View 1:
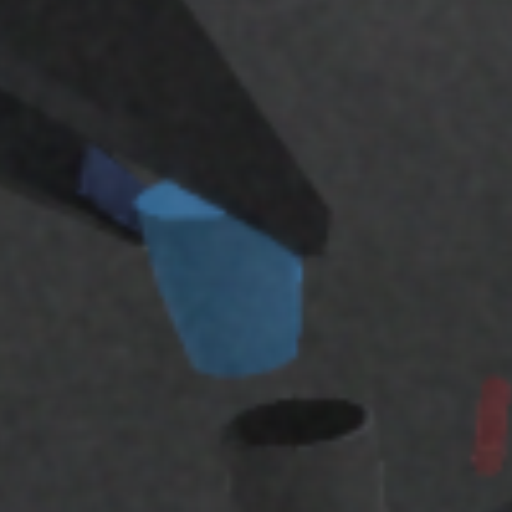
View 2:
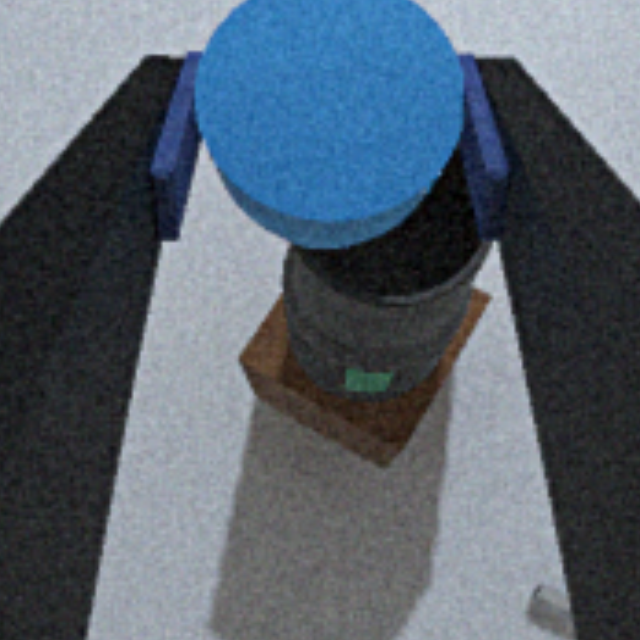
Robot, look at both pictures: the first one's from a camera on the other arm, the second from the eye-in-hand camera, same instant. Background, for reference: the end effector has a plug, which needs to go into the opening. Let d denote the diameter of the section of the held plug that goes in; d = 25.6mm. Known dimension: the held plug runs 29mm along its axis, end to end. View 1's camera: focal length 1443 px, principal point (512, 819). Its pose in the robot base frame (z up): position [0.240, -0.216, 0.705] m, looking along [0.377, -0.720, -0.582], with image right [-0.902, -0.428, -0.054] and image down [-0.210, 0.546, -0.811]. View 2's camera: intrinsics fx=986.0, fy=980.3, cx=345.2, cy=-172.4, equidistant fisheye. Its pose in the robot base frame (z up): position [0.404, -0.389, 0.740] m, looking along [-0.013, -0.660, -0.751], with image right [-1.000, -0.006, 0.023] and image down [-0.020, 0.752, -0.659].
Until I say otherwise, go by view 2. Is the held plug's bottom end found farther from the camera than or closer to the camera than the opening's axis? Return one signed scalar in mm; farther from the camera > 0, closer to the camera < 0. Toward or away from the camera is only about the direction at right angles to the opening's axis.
-1.0
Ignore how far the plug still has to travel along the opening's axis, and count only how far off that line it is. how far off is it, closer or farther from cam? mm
closer, 1.0 mm
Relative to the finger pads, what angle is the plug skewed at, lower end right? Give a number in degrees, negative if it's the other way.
-2
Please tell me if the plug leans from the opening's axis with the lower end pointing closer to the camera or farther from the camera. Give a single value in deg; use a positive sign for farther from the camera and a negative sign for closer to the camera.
4
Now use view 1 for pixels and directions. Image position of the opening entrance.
(296, 421)
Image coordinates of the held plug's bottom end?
(244, 354)
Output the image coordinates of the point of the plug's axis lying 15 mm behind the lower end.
(229, 273)
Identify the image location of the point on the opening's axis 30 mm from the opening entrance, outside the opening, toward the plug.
(272, 254)
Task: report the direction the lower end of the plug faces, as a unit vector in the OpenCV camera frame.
[0.06, 0.77, 0.64]
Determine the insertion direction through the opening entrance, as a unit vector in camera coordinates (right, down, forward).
[0.05, 0.81, 0.58]
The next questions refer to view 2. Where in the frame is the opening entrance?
(393, 204)
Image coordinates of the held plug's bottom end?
(324, 175)
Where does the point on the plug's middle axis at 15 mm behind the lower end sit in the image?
(327, 136)
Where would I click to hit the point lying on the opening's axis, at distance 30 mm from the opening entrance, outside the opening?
(410, 116)
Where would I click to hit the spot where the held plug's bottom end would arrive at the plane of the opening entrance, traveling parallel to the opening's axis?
(323, 204)
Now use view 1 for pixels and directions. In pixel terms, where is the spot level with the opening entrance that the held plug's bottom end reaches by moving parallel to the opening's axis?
(254, 415)
